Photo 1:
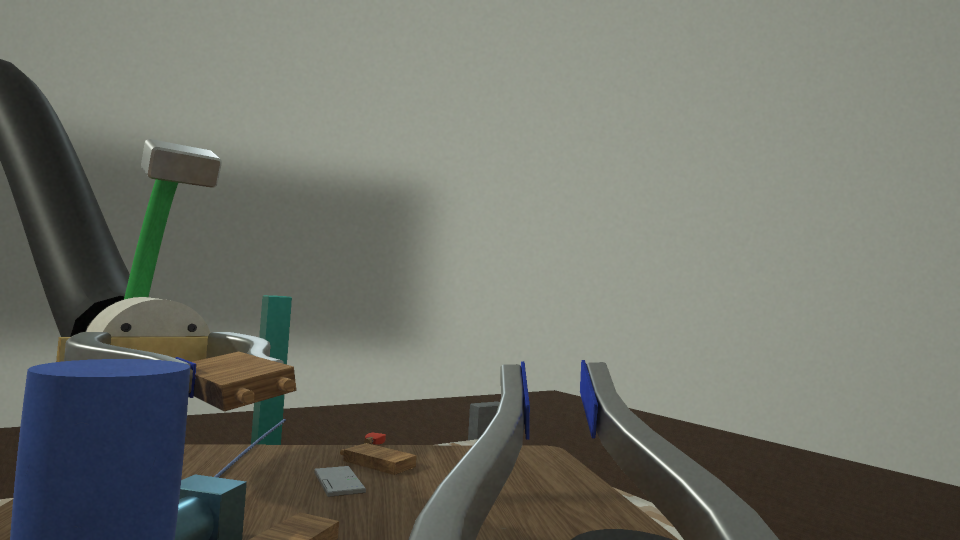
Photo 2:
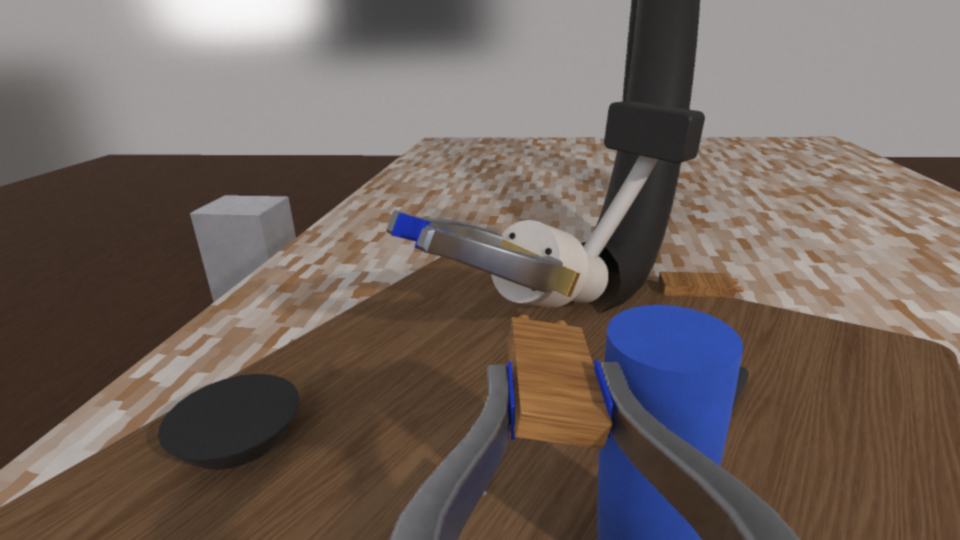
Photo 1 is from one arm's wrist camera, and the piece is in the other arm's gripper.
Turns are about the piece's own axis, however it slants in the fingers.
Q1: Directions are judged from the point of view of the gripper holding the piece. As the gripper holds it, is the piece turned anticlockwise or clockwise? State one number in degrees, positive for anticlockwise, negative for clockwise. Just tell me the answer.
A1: -11.4
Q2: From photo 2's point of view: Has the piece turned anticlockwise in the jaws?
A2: no
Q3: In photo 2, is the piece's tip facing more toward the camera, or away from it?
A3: away
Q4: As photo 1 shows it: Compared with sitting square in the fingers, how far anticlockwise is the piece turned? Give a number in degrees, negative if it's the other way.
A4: 11.4
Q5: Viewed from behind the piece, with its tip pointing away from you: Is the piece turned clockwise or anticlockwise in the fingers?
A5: clockwise
